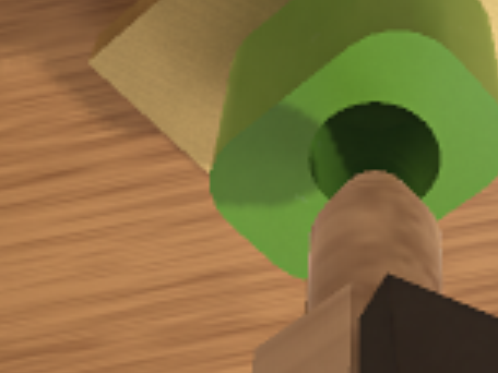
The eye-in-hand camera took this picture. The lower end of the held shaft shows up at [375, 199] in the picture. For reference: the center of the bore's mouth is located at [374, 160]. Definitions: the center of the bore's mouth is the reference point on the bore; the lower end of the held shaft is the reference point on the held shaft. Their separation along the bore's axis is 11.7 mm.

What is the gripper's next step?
It's lined up and straight, so slide it straight in.
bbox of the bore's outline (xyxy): [308, 102, 440, 215]
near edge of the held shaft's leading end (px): [374, 170]
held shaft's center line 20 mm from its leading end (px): [375, 275]
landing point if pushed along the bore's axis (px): [374, 160]
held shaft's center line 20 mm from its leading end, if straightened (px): [375, 274]
